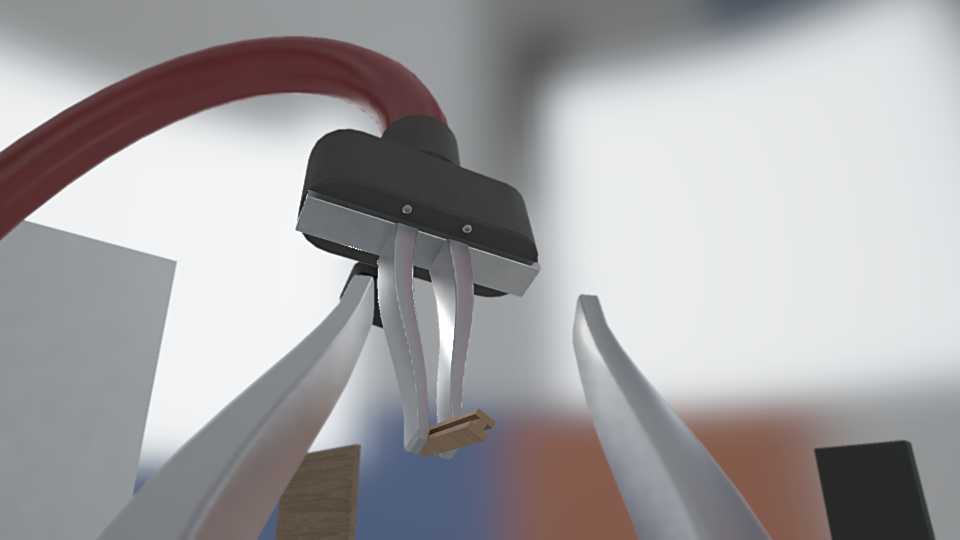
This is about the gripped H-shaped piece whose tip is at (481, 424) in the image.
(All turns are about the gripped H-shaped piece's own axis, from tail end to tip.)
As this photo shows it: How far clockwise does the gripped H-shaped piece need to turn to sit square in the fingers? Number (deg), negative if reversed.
-27

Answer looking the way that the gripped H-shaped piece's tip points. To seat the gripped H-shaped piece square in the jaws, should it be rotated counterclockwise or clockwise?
Clockwise

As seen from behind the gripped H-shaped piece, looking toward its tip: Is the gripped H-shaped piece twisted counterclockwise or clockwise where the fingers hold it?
Counterclockwise
